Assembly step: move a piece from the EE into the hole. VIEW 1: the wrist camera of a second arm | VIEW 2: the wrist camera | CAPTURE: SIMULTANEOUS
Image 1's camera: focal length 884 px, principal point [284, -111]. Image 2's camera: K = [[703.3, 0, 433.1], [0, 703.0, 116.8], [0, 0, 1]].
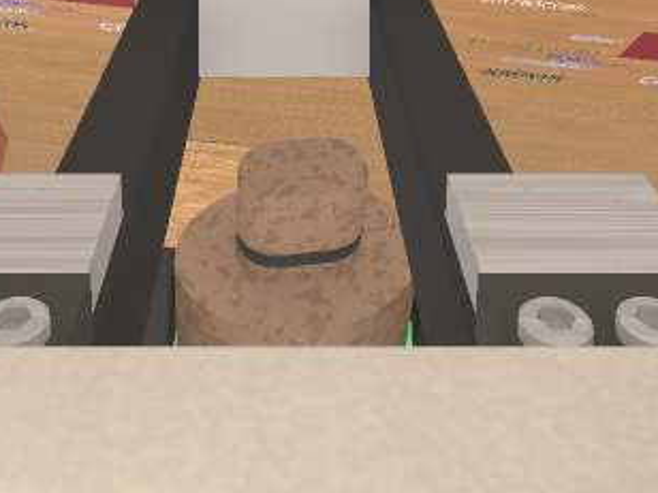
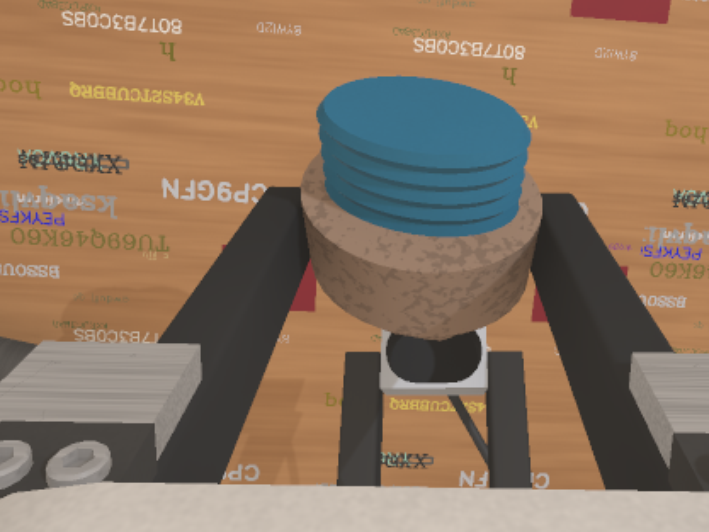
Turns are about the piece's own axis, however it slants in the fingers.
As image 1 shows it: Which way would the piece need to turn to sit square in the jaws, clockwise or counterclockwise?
Clockwise

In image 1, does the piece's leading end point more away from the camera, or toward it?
Toward

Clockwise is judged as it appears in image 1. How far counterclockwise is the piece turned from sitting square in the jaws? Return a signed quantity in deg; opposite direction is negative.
10

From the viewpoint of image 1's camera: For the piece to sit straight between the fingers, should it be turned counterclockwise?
No
